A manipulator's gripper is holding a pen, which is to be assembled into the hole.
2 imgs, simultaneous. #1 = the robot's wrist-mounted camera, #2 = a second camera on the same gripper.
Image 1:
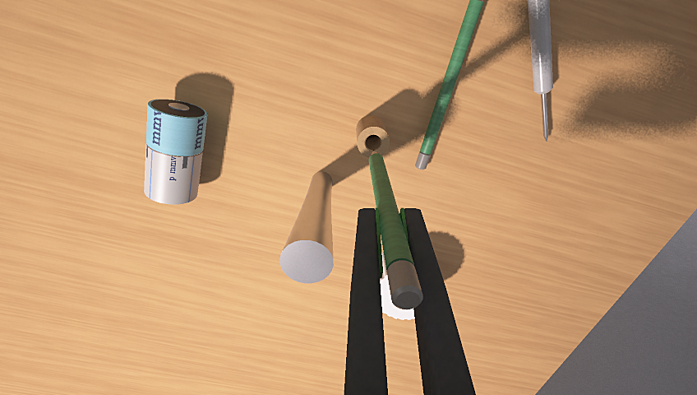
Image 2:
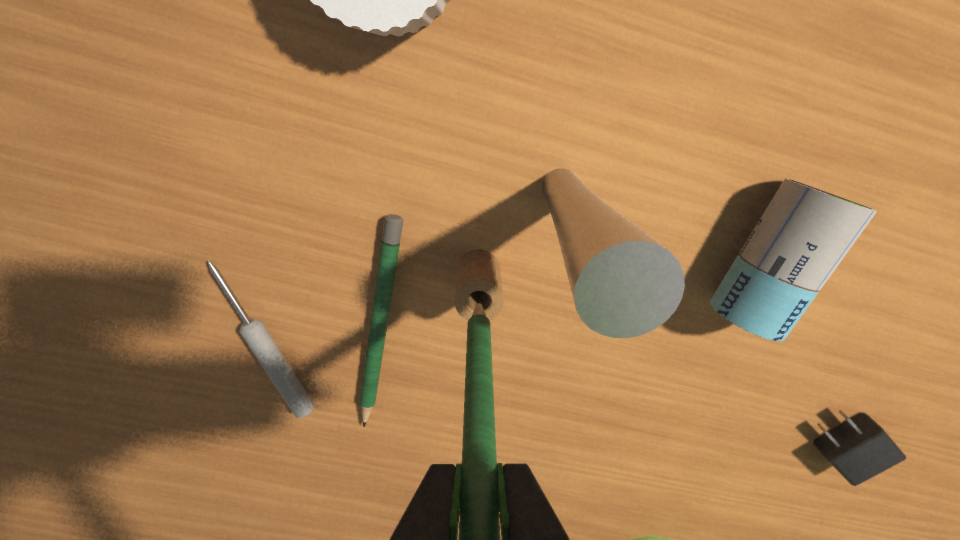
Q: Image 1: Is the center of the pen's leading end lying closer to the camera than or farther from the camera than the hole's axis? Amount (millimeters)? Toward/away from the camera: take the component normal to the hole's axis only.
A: 3.2 mm farther

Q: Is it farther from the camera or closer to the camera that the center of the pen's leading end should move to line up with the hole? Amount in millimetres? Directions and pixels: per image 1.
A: 3.2 mm closer
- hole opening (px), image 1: x=373, y=142
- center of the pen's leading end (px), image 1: x=373, y=150
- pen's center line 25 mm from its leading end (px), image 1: x=377, y=165
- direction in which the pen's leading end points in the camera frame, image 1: [0.00, -0.44, 0.90]
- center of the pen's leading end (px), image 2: x=478, y=300
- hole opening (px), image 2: x=478, y=302
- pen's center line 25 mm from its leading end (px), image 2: x=478, y=336
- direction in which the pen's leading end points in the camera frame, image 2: [-0.01, -0.42, 0.91]
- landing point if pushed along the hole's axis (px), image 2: x=478, y=294
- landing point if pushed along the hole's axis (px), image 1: x=373, y=148
